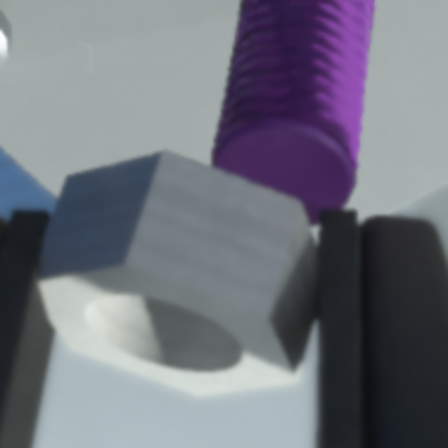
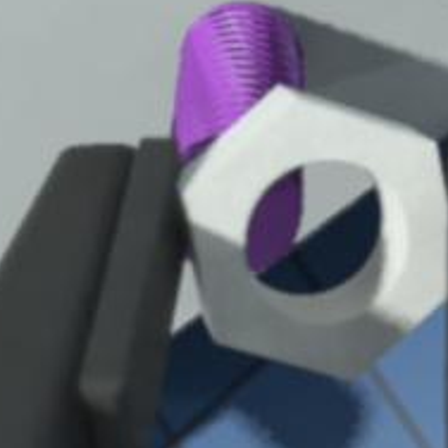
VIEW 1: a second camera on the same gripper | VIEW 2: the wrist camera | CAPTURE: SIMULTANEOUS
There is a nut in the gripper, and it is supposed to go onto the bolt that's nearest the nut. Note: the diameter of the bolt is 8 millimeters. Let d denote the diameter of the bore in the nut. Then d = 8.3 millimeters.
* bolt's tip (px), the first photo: [281, 180]
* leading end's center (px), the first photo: [200, 220]
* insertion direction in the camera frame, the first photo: [0.08, -0.65, 0.75]
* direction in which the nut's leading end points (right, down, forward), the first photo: [0.24, -0.84, 0.49]
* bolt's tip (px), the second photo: [231, 215]
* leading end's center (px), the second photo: [305, 219]
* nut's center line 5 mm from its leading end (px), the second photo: [320, 235]
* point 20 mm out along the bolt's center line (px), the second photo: [216, 425]
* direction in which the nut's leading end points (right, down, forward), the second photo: [-0.24, -0.10, 0.97]
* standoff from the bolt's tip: 2.4 mm
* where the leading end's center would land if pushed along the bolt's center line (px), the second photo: [305, 197]
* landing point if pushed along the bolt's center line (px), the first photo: [206, 190]
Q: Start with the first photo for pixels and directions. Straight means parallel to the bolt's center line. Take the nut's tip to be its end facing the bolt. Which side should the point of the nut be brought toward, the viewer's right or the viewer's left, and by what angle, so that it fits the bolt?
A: The viewer's left, 6.6°
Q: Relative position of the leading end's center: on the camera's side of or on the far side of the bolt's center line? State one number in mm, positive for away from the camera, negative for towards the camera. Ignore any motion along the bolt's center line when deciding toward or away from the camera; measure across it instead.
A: 1.6
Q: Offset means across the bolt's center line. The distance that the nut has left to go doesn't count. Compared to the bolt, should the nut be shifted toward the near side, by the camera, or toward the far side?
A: Toward the near side, 1.6 mm.
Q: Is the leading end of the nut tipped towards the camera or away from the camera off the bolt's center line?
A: towards
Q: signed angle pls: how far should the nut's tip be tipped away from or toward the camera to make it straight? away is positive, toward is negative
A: +19.8°
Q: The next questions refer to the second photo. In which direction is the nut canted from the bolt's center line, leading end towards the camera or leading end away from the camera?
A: away
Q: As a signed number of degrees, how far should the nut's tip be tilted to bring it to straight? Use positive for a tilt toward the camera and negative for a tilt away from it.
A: +19.2°
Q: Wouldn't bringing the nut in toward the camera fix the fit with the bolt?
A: No
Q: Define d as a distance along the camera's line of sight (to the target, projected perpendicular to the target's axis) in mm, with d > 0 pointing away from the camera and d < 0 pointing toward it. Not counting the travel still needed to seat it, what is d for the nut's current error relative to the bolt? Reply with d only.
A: -1.3
